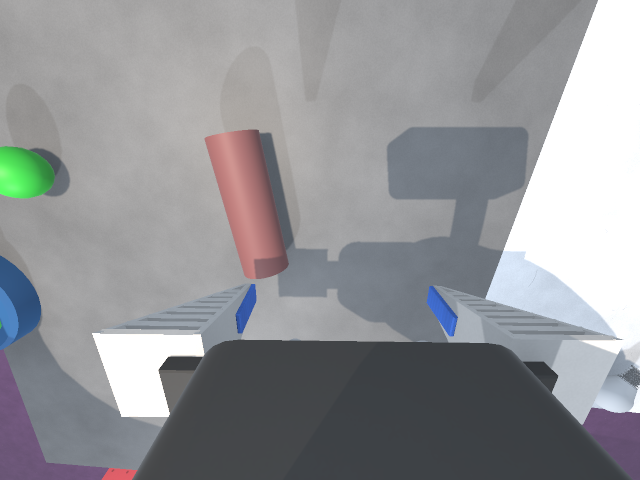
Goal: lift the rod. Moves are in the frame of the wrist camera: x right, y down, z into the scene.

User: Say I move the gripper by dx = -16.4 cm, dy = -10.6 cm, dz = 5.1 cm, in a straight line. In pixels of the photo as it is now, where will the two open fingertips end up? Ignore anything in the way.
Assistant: (40, 126) and (162, 127)

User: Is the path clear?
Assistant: No.

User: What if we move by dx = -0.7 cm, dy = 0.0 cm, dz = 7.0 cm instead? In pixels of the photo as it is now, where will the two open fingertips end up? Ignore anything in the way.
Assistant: (270, 273) and (381, 275)

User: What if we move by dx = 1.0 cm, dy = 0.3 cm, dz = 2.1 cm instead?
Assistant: (283, 290) and (430, 292)

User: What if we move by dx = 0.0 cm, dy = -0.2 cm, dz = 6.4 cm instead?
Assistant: (277, 272) and (391, 273)

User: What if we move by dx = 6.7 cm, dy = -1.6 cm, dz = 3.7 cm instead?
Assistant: (373, 255) and (507, 257)

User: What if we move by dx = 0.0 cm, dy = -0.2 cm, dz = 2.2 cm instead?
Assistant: (265, 281) and (412, 283)

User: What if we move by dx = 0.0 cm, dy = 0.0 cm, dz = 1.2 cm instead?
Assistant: (261, 287) and (418, 289)

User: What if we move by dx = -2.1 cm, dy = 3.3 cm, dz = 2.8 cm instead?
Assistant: (232, 337) and (373, 339)
